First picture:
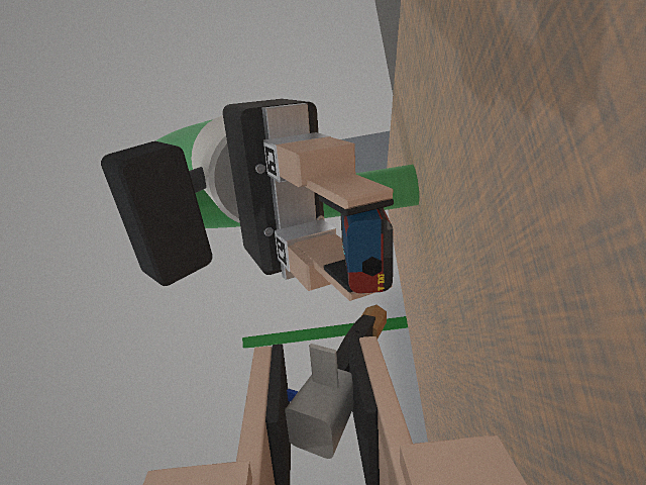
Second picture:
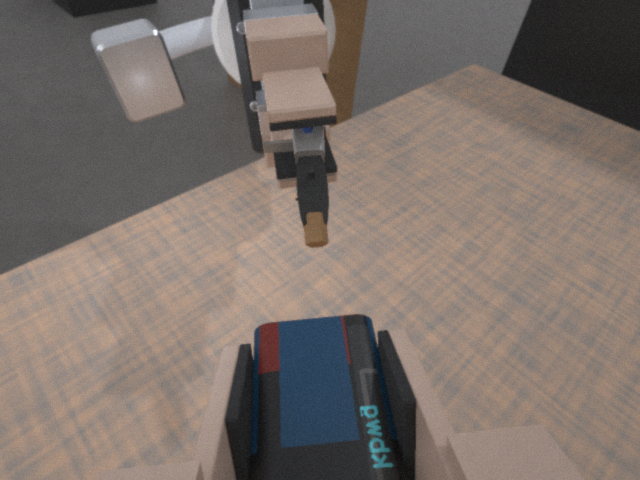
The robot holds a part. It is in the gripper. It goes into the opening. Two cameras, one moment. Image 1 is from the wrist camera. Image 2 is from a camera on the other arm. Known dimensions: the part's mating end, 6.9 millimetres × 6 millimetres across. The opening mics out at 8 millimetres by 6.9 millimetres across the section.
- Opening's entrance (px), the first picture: (372, 266)
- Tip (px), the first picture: (376, 314)
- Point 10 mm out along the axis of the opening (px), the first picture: (376, 280)
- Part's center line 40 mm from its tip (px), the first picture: (314, 423)
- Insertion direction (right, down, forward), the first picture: [-0.01, -0.40, 0.91]
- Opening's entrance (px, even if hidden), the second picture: (328, 336)
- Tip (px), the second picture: (316, 244)
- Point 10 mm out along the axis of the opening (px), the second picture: (324, 302)
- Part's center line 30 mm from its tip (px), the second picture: (309, 154)
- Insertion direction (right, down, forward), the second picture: [0.08, 0.70, -0.71]
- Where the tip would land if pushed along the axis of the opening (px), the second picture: (327, 330)
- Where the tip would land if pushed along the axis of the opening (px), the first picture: (364, 266)
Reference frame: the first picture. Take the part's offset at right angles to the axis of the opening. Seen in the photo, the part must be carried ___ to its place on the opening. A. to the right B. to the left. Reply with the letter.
A
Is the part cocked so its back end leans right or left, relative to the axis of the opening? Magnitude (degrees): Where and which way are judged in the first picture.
Left, 26 degrees
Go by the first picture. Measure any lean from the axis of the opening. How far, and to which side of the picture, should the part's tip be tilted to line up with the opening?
26° to the left
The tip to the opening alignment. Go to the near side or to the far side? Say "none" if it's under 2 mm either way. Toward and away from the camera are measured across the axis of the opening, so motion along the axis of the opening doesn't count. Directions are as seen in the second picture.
Far side
